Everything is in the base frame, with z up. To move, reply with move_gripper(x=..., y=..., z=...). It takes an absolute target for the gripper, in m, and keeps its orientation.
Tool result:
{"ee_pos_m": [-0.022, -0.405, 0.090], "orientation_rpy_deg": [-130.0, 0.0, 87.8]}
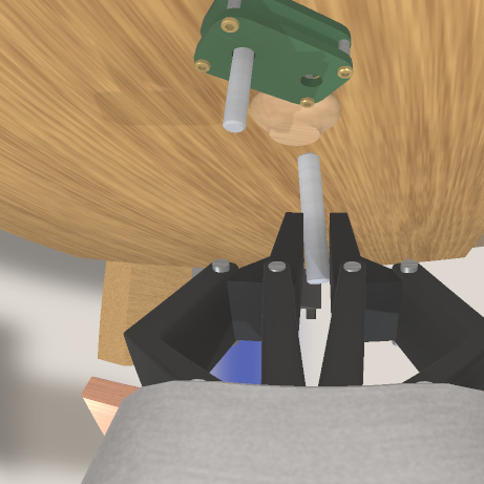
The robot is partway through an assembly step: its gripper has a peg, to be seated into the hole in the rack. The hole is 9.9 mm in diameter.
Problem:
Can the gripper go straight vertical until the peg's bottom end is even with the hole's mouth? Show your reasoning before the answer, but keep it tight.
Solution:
Now at [-0.022, -0.405, 0.090]
Move by [0.000, 0.000, -0.037]
x: -0.022 + 0.000 = -0.022
y: -0.405 + 0.000 = -0.405
z: 0.090 - 0.037 = 0.053
Answer: move_gripper(x=-0.022, y=-0.405, z=0.053)

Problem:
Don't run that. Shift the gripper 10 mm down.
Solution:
move_gripper(x=-0.022, y=-0.405, z=0.080)

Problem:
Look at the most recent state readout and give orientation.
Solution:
[-130.0, 0.0, 87.8]
